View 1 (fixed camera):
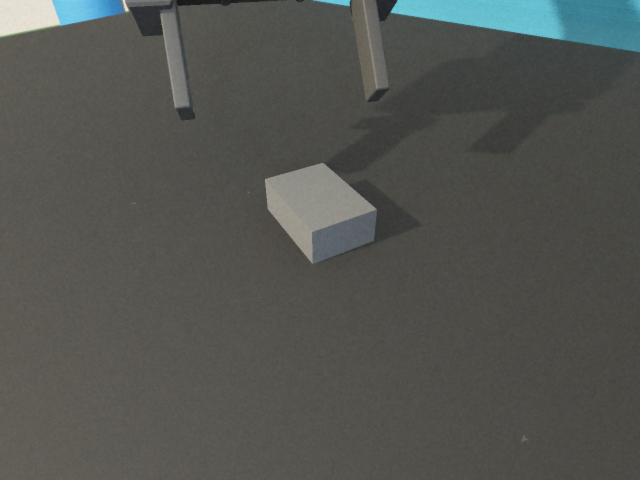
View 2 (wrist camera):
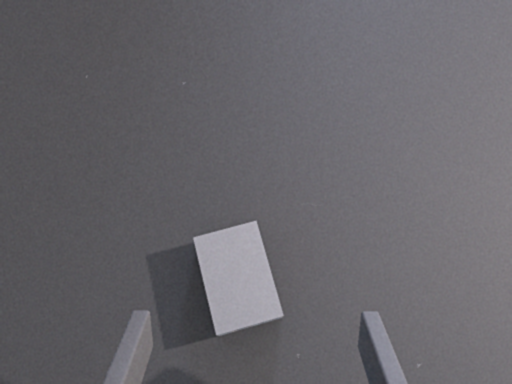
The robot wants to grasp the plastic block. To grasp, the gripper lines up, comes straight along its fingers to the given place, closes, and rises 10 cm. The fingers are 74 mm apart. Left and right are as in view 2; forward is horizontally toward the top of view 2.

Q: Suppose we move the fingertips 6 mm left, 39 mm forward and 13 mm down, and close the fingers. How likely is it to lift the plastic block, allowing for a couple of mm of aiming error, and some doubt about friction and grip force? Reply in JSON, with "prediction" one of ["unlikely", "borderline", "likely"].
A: {"prediction": "unlikely"}

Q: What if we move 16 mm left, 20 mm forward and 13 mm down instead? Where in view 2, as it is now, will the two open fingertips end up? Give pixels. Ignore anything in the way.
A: [123, 276] and [308, 276]
